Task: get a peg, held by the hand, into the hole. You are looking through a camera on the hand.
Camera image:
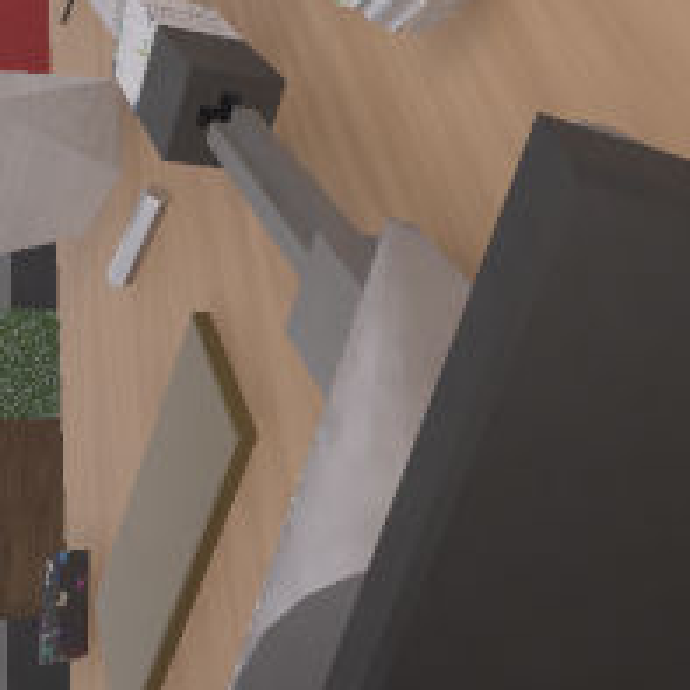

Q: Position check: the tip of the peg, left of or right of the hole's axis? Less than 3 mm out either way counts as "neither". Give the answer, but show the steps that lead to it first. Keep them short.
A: Tip at (236, 134), hole at (225, 121)
Gap along the axis ≈ 7.7 mm
Pushed straight in, it lands at (226, 121)
Its miss has a component of 0.4 px right
Scale that way ≈ 4.45 px/mm
Offset = 0.4 / 4.45 = 0.1 mm
Final answer: neither
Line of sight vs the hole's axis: 27°
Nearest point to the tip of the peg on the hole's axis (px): (236, 134)
